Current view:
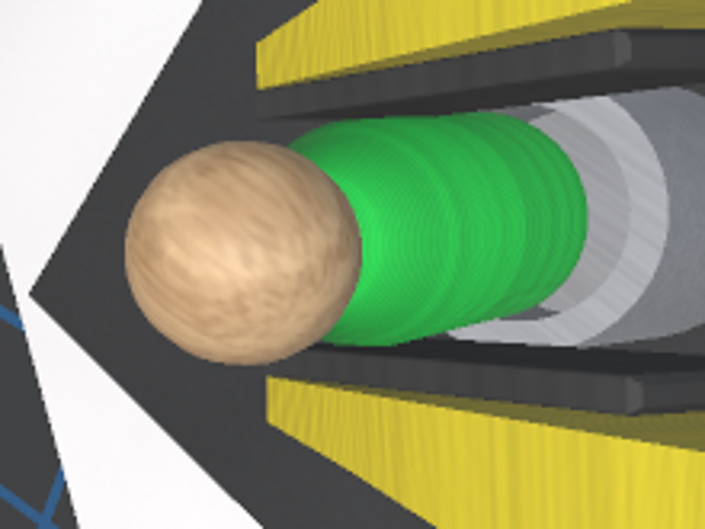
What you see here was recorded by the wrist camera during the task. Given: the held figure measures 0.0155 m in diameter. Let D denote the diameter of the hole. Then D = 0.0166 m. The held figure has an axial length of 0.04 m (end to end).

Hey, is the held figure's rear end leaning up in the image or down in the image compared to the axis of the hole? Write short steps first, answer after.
Leading end at [480, 214]
30 mm back along its center line: [264, 249]
If it were straight, that would be at [250, 219]
The difference has a component of 29.4 px down in the image
At about 15.87 px/mm, that's 29.4 / 15.87 = 1.9 mm
Its rear end leans asin(1.9 / 30) = 4° that way, so its leading end points up in the image
So: down

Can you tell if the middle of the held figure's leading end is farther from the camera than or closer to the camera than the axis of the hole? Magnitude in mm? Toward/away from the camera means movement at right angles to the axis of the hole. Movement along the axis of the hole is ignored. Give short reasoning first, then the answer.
Leading end at [480, 214], hole at [514, 212]
Gap along the axis ≈ 5.0 mm
Pushed straight in, it lands at [512, 214]
Its miss has a component of 1.8 px farther from the camera
Scale that way ≈ 13.29 px/mm
Offset = 1.8 / 13.29 = 0.1 mm
So: 0.1 mm farther

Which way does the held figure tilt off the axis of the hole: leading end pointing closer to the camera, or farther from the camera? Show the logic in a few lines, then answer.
Leading end at [480, 214]
30 mm back along its center line: [264, 249]
If it were straight, that would be at [250, 219]
The difference has a component of 12.2 px closer to the camera
At about 14.16 px/mm, that's 12.2 / 14.16 = 0.9 mm
Its rear end leans asin(0.9 / 30) = 2° that way, so its leading end points farther from the camera
So: farther
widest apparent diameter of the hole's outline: 221 px
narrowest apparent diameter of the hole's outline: 216 px
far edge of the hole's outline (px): [409, 215]
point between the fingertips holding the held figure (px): [338, 230]
